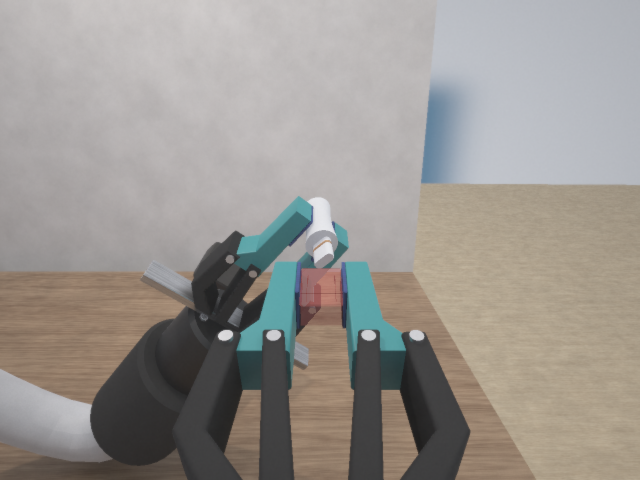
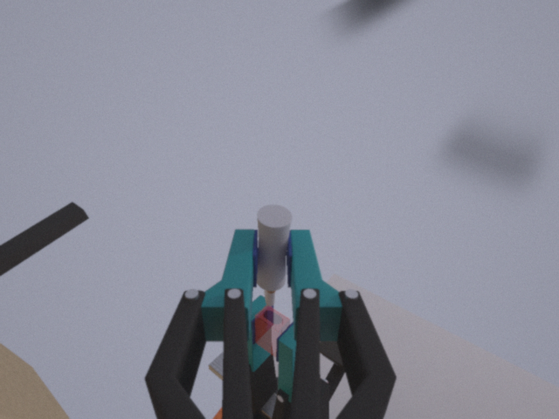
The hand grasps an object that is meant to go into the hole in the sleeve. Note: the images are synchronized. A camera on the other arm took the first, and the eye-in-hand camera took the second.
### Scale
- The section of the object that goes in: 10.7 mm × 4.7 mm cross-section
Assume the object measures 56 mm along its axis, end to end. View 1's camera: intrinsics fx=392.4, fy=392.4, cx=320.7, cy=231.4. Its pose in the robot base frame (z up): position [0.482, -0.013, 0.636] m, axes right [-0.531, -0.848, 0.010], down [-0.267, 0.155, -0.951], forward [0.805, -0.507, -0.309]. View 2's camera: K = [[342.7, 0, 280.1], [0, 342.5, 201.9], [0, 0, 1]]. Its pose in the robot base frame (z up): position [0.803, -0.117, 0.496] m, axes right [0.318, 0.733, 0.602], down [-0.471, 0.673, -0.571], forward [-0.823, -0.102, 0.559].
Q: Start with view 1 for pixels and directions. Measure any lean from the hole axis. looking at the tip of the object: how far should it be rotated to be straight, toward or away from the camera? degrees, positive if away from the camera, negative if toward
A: +2°
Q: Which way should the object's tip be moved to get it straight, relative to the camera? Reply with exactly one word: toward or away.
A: away
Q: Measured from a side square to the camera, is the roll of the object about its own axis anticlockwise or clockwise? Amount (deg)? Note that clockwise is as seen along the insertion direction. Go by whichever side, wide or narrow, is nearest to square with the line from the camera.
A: clockwise, 33°
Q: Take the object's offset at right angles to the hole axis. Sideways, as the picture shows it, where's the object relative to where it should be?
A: Too far right
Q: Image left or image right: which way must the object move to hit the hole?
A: Image left
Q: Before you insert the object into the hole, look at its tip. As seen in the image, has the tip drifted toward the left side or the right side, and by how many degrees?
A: The right side, 4 degrees
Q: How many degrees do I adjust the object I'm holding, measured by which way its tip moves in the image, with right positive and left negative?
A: -4°
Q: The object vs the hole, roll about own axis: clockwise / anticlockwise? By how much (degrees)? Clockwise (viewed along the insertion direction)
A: clockwise, 41°
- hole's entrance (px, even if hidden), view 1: (321, 277)
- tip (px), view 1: (324, 261)
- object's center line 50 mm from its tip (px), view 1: (317, 214)
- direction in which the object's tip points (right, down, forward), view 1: [0.08, 0.48, -0.87]
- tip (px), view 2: (269, 298)
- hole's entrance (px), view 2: (272, 317)
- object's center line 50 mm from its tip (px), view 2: (274, 225)
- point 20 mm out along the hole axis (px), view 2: (272, 290)
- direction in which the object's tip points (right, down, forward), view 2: [-0.06, 0.82, 0.57]
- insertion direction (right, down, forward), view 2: [-0.02, 0.86, 0.51]
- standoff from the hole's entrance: 14.2 mm
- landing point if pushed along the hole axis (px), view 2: (269, 316)
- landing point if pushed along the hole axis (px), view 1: (324, 279)
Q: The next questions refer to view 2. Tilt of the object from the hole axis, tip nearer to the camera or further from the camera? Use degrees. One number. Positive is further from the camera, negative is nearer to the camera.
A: 4
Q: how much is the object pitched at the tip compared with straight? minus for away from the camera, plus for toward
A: -4°
